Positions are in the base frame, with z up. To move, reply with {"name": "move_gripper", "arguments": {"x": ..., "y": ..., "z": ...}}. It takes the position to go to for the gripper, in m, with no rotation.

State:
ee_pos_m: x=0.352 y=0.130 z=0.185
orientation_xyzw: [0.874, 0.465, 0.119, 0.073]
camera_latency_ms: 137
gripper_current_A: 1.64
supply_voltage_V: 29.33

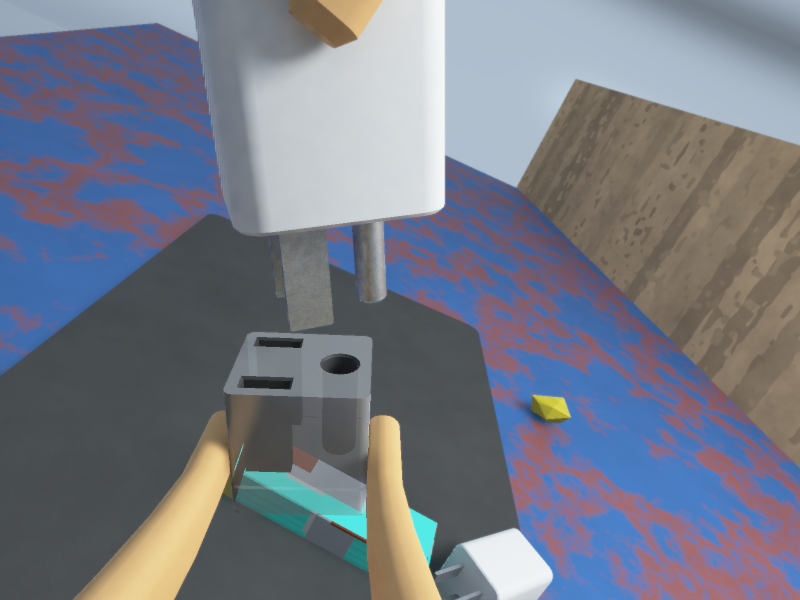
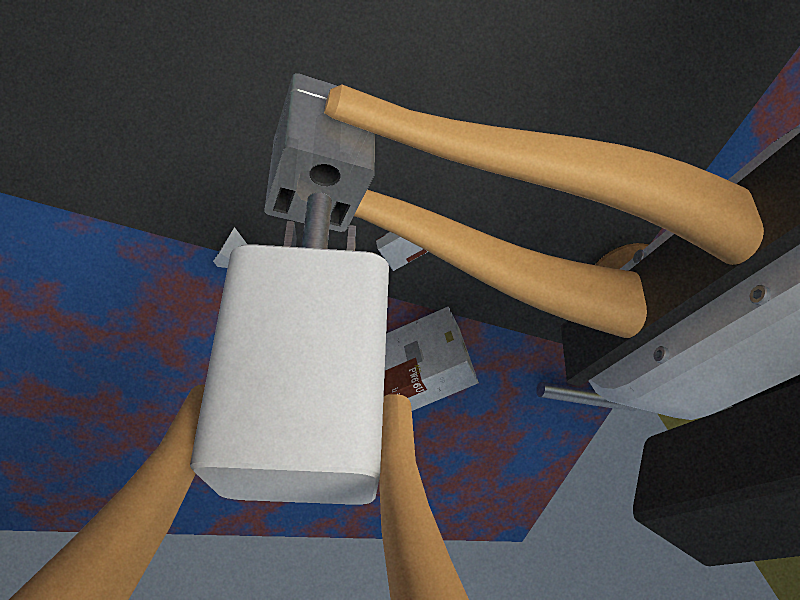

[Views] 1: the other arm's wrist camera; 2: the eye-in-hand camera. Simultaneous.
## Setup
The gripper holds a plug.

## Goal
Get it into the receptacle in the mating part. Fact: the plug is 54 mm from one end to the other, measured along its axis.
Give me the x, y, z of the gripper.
x=0.352 y=0.130 z=0.185
